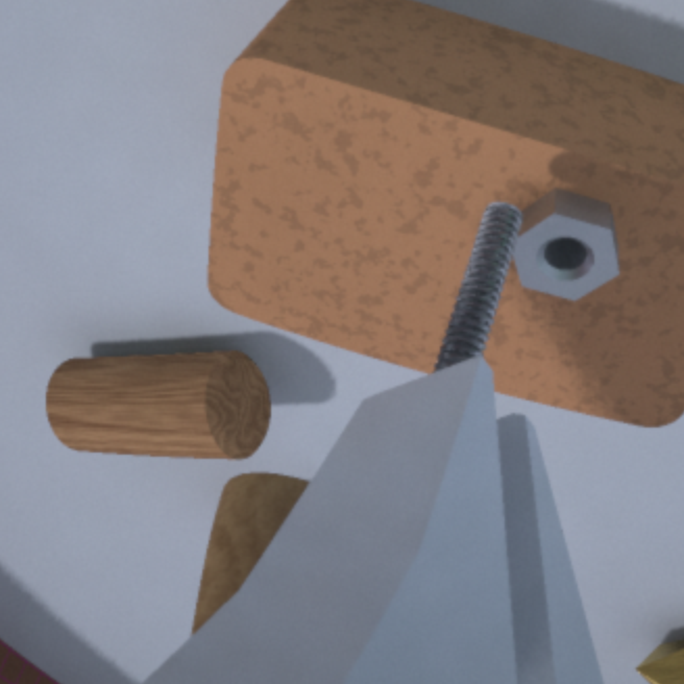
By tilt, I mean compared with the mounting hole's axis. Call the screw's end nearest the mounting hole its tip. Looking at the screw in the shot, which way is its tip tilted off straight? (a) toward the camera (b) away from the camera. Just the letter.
a
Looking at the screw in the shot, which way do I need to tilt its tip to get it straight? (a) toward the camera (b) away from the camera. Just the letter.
b
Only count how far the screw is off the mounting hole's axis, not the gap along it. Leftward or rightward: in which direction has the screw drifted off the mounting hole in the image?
Leftward
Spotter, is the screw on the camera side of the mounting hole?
Yes
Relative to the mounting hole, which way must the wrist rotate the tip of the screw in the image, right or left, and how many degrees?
Left, 8 degrees
